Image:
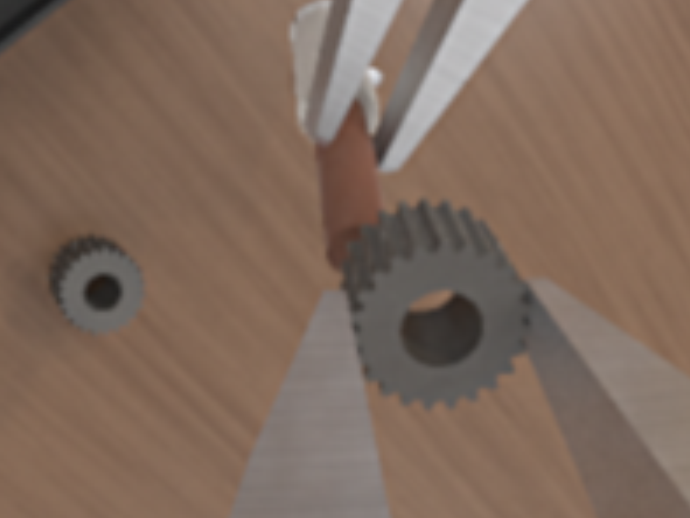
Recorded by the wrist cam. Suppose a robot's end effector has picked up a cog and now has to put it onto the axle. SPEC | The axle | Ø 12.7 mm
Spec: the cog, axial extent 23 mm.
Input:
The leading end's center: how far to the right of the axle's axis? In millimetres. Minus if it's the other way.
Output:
10.8
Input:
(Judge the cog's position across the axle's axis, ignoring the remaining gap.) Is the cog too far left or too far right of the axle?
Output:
right
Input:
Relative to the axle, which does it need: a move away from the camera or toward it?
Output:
toward
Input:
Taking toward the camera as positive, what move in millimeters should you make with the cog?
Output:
3.4 mm
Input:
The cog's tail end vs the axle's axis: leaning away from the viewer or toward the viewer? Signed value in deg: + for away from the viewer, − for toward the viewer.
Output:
-17.1
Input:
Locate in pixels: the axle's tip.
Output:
[359, 251]
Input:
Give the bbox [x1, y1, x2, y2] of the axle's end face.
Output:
[326, 224, 392, 277]
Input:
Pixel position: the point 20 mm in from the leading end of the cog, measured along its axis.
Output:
[439, 323]
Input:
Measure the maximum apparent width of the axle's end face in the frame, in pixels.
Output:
67 px
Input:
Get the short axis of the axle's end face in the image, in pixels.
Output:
52 px
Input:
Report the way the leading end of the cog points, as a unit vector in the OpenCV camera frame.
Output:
[-0.05, -0.30, 0.95]
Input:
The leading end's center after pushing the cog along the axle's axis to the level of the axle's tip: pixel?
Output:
[417, 254]
